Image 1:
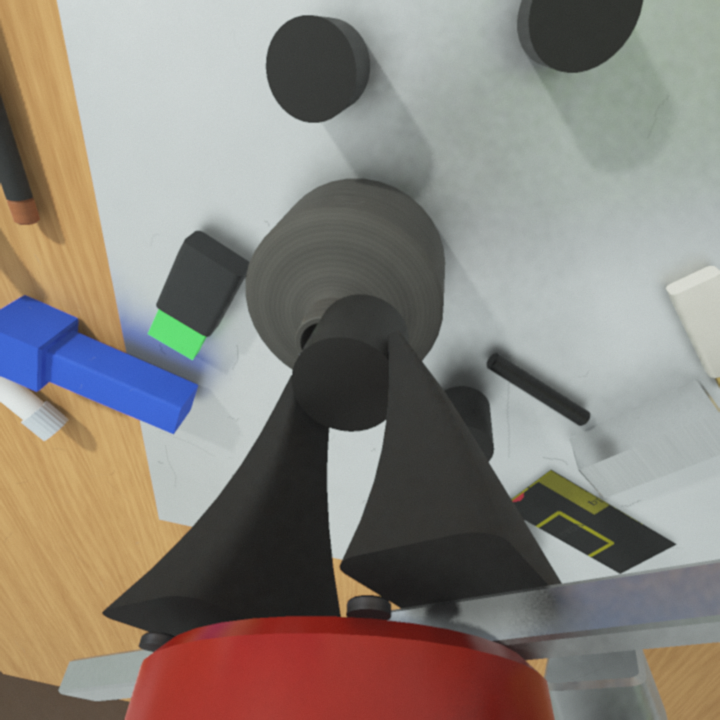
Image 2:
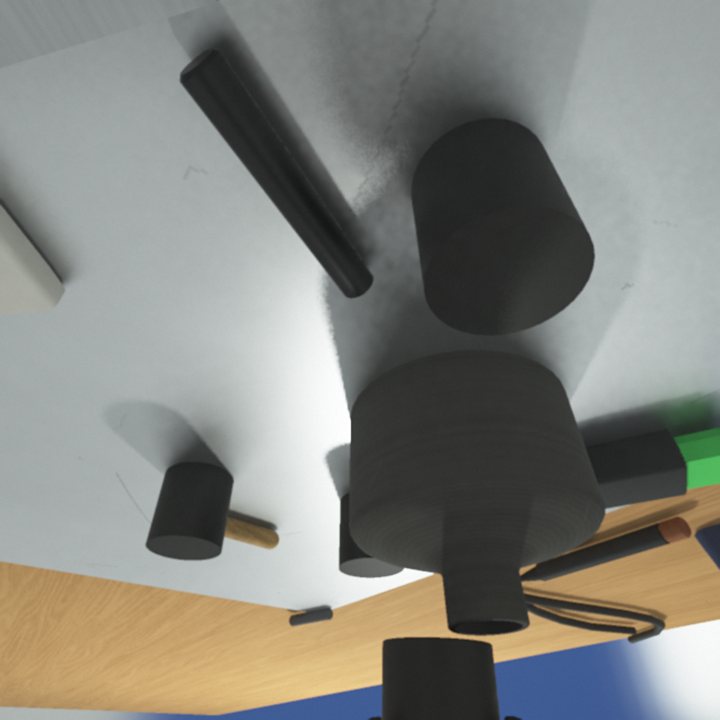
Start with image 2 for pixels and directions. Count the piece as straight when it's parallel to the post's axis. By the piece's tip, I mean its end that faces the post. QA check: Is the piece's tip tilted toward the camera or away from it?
The tip is tilted 4° toward the camera.

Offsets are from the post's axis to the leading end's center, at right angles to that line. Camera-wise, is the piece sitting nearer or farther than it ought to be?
nearer

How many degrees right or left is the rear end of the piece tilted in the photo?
3° left.

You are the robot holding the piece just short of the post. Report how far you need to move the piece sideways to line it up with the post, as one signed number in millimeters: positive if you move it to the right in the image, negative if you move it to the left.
+11.9 mm

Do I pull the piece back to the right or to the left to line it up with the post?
right

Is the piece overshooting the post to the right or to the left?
left
